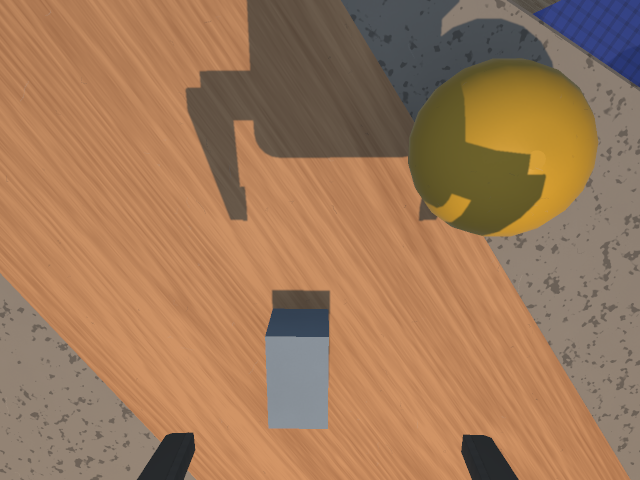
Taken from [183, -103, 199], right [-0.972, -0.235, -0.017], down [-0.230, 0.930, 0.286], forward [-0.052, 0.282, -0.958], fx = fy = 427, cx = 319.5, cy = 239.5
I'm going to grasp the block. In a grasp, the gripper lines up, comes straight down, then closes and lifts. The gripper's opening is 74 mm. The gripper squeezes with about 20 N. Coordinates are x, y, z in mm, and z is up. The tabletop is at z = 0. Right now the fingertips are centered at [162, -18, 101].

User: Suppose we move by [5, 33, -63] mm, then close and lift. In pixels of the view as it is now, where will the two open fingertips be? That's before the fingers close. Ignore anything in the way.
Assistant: [214, 392] and [381, 393]

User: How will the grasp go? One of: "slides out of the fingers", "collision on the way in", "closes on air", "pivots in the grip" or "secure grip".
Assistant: closes on air

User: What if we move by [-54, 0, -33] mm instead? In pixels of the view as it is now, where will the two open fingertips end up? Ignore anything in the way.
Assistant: [370, 404] and [579, 405]

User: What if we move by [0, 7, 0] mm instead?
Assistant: [190, 460] and [452, 462]

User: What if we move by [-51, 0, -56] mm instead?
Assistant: [357, 365] and [538, 366]

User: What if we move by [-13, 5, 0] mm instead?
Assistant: [238, 462] and [500, 465]

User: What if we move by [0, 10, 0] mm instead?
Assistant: [189, 467] and [450, 469]

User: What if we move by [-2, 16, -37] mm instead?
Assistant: [223, 403] and [422, 404]

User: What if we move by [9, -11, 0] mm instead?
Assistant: [167, 400] and [441, 402]
